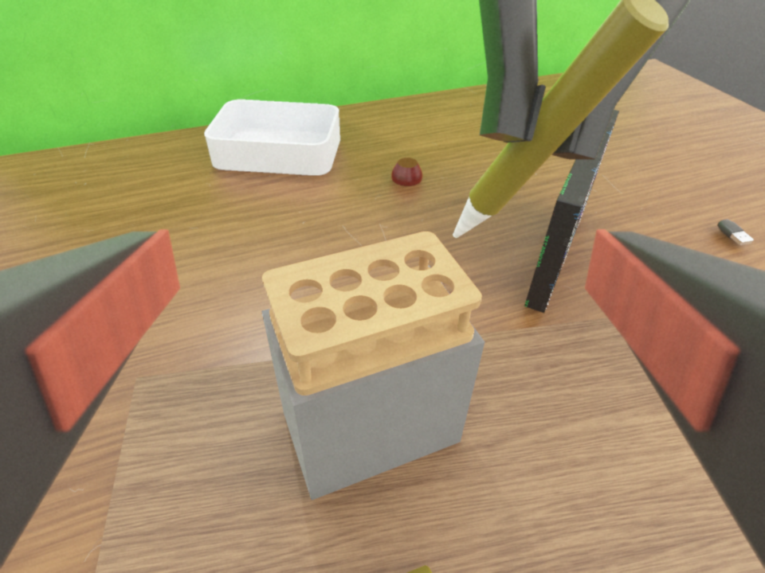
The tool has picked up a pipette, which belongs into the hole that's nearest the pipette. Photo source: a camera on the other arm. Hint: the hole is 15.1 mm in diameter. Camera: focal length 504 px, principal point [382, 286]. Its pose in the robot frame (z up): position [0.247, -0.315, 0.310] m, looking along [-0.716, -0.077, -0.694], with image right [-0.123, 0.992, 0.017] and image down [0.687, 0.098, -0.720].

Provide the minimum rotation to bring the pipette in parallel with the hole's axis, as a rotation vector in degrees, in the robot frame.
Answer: [20, -15, 0]
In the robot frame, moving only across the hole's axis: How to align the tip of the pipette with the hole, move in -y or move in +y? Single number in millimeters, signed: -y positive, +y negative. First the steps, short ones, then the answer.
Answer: Move right ≈ -4.6 mm, along [0.06, 1.00, 0.00]
Move away from the camera ≈ 1.0 mm, along [-1.00, 0.06, 0.00]
y: -4.6 × 1.0 + 1.0 × 0.06 = -4.5 mm
So: 4.5
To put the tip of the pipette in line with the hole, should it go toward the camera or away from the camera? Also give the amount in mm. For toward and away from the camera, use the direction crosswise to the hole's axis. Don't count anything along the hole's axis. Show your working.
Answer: Tip at [455, 235], hole at [437, 285]
Gap along the axis ≈ 30.3 mm
Pushed straight in, it lands at [447, 288]
Its miss has a component of 1.6 px toward the camera
Scale that way ≈ 1.52 px/mm
Offset = 1.6 / 1.52 = 1.1 mm
So: 1.1 mm away
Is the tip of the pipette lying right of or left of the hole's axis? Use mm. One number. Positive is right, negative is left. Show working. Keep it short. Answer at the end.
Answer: Tip at [455, 235], hole at [437, 285]
Gap along the axis ≈ 30.3 mm
Pushed straight in, it lands at [447, 288]
Its miss has a component of 10.3 px right
Scale that way ≈ 2.23 px/mm
Offset = 10.3 / 2.23 = 4.6 mm
So: 4.6
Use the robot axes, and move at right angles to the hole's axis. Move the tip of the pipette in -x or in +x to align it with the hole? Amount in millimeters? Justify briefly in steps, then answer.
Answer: Move right ≈ -4.6 mm, along [0.06, 1.00, 0.00]
Move away from the camera ≈ 1.0 mm, along [-1.00, 0.06, 0.00]
x: -4.6 × 0.06 + 1.0 × -1.0 = -1.3 mm
So: 1.3 mm -x
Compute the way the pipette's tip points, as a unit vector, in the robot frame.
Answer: [-0.25, -0.35, -0.90]
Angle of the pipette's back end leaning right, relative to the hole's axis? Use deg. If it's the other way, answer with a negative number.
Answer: 21
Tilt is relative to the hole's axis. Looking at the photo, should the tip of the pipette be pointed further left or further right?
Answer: It should be pointed further right.
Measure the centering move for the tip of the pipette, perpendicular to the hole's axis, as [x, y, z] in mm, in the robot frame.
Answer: [-1.3, -4.6, 0.0]
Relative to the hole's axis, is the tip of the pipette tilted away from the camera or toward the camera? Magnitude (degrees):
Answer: 14° away
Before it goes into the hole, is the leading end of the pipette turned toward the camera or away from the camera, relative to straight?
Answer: away
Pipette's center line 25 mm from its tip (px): [486, 199]
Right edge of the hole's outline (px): [454, 287]
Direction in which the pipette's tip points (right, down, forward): [-0.33, 0.44, 0.84]
